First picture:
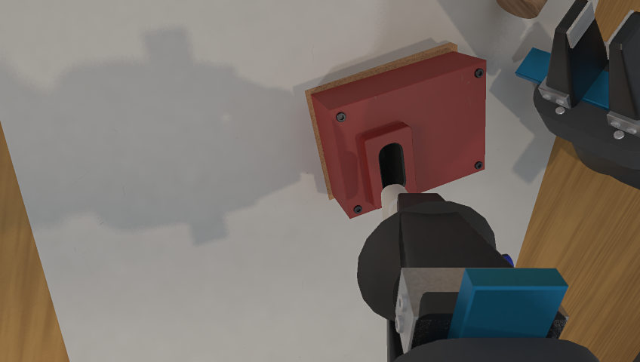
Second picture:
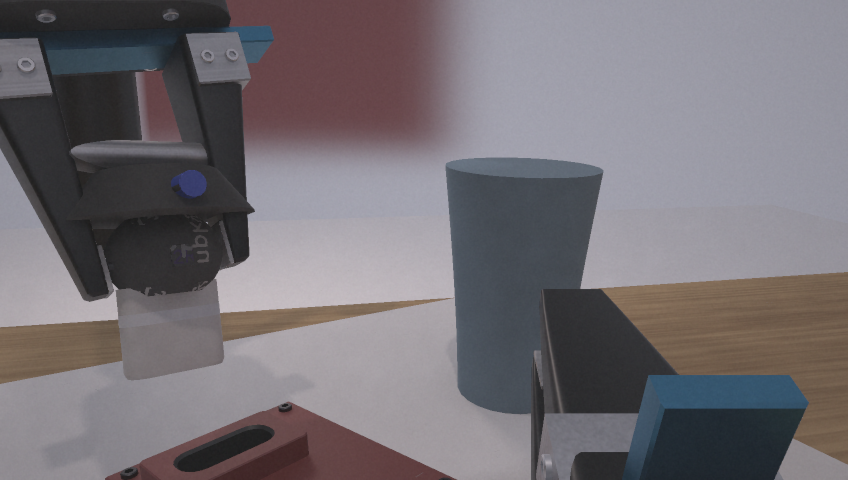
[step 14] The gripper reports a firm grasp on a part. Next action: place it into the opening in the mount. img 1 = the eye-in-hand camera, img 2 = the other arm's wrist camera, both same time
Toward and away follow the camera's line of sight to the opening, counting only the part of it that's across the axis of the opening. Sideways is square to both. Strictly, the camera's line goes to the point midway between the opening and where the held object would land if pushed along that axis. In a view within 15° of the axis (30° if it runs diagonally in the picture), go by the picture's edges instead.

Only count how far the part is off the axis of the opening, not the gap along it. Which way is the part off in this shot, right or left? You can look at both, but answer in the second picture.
It's off to the left.
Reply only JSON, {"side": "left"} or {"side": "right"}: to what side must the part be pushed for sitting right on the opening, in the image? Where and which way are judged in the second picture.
{"side": "right"}
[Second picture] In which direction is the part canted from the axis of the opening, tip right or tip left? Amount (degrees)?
1° left
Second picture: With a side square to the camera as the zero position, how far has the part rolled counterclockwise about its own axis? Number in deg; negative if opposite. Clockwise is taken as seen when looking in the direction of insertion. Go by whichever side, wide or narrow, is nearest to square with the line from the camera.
18
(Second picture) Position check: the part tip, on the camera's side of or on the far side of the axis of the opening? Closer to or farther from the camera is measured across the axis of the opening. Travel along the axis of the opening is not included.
far side
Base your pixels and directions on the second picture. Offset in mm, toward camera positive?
-8.9 mm
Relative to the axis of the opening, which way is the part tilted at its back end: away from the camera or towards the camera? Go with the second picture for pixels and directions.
away
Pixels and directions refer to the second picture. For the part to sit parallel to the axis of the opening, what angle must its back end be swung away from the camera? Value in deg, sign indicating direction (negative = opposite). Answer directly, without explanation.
-13
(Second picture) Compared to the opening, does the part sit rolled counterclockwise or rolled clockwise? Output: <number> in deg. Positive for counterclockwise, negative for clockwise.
-5
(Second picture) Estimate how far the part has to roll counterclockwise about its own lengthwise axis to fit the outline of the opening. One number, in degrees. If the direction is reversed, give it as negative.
5
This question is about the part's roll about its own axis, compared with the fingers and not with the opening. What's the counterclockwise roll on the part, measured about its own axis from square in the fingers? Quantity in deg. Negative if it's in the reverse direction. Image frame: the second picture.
7
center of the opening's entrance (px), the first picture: (392, 169)
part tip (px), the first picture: (393, 210)
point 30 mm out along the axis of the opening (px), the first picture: (421, 195)
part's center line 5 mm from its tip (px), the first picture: (396, 215)
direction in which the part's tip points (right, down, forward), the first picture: [-0.11, -0.40, 0.91]
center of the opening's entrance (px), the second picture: (226, 446)
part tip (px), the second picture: (176, 370)
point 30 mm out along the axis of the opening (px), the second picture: (215, 356)
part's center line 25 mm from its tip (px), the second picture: (168, 291)
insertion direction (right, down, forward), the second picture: [0.05, 0.98, 0.18]
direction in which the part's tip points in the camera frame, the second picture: [0.11, 0.99, -0.03]
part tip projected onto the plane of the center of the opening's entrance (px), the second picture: (185, 442)
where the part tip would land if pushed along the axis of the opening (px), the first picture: (372, 188)
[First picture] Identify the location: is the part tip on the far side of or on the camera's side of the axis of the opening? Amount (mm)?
0.8 mm to the camera's side
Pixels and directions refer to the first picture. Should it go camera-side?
No.
